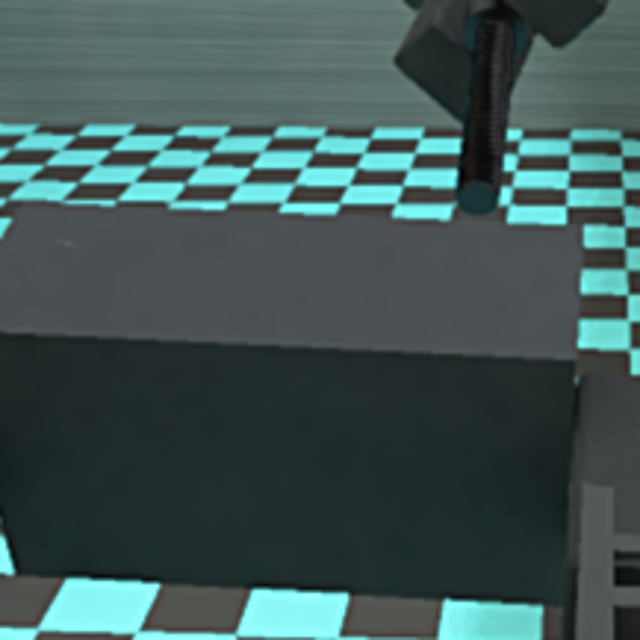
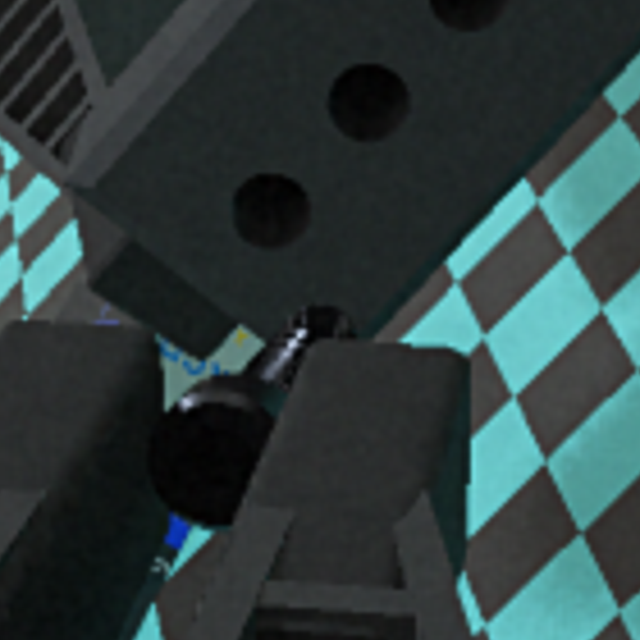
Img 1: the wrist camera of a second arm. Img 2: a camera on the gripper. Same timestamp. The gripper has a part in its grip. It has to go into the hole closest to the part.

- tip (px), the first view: (476, 200)
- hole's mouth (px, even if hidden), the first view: (478, 335)
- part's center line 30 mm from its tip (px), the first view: (497, 19)
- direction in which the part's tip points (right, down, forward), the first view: [-0.07, 0.80, -0.60]
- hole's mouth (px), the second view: (271, 211)
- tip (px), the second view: (321, 339)
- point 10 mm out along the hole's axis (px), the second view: (269, 254)
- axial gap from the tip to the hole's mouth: 27.6 mm
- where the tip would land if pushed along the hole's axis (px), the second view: (319, 210)
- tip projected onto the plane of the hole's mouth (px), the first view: (450, 357)

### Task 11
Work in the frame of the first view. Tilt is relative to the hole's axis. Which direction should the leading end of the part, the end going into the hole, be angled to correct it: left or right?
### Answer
left

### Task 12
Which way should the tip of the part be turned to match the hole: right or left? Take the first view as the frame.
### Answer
Left

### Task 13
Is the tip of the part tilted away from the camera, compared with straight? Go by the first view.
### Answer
Yes

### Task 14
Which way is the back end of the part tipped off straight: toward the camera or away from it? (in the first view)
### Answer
The back end is tipped toward the camera.

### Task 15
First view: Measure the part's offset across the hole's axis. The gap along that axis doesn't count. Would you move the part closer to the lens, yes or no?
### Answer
Yes

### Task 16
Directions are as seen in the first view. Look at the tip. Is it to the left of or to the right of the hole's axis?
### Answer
left

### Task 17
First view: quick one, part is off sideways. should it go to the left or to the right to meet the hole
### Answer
to the right
